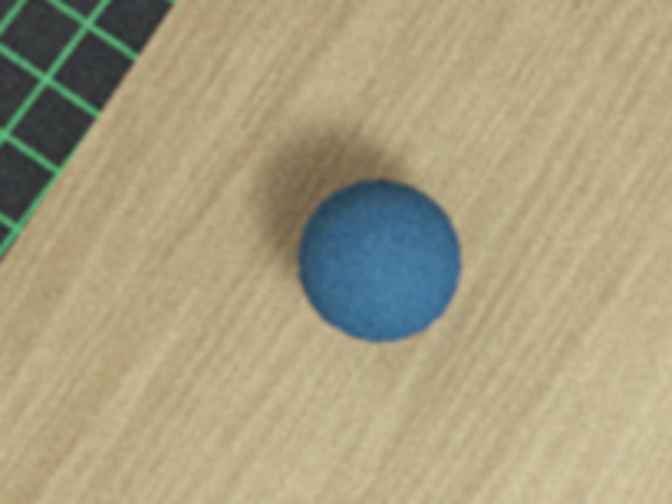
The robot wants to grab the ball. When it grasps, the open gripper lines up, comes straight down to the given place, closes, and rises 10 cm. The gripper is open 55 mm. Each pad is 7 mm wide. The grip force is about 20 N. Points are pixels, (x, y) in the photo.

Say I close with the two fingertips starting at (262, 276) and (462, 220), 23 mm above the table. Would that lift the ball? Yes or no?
Yes
